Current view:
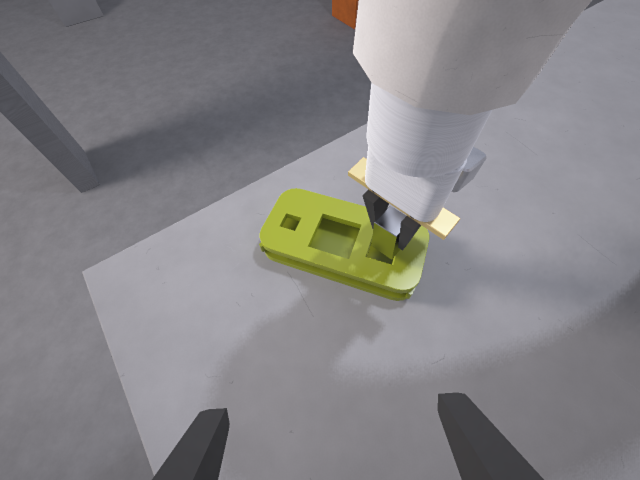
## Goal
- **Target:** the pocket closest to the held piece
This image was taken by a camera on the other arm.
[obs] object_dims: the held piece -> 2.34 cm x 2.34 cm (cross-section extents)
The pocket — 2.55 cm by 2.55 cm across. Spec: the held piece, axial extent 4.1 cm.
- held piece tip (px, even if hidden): (388, 244)
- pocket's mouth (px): (382, 249)
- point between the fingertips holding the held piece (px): (388, 238)
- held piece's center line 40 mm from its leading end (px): (393, 220)
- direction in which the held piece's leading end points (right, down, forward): [0.07, 0.55, 0.83]
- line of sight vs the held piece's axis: 32°
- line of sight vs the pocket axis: 31°
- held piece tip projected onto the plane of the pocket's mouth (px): (387, 249)
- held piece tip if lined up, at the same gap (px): (383, 244)

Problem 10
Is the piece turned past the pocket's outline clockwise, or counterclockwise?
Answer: clockwise

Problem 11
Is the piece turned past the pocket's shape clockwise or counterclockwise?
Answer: clockwise

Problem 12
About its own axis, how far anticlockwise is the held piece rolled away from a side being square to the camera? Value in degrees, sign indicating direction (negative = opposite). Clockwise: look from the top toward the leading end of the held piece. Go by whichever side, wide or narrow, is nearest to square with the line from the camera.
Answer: -27
